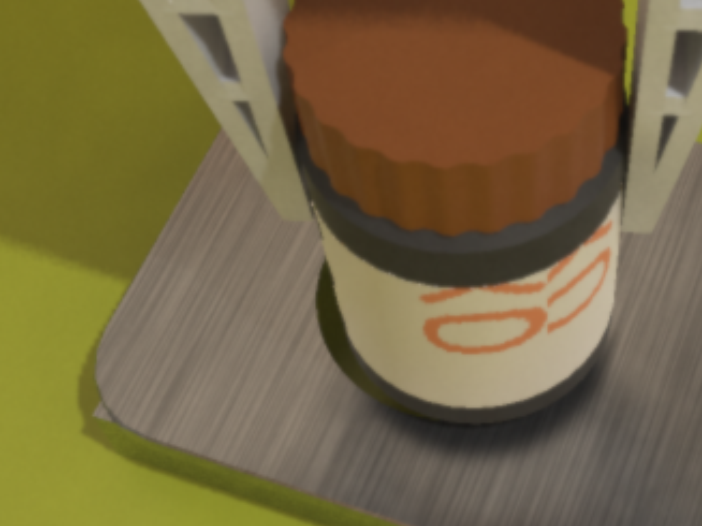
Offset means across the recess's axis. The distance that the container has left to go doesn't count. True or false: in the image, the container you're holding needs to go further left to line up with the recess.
True

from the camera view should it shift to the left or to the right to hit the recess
to the left

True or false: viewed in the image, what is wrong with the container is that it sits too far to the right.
True

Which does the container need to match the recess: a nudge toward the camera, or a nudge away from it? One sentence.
It needs a nudge away from the camera.

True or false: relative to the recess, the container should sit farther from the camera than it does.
True
